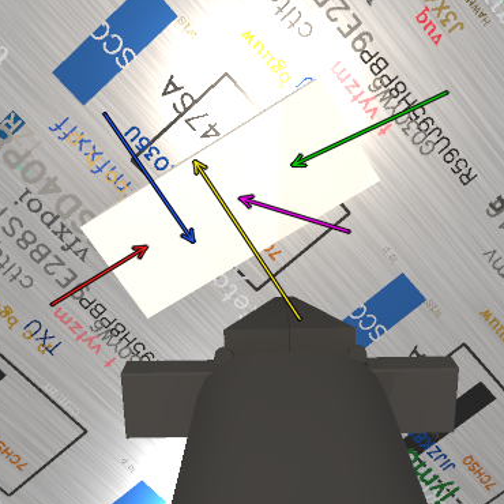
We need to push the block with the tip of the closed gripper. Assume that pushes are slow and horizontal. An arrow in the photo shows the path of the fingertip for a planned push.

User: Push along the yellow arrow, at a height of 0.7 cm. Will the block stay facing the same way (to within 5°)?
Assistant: No.
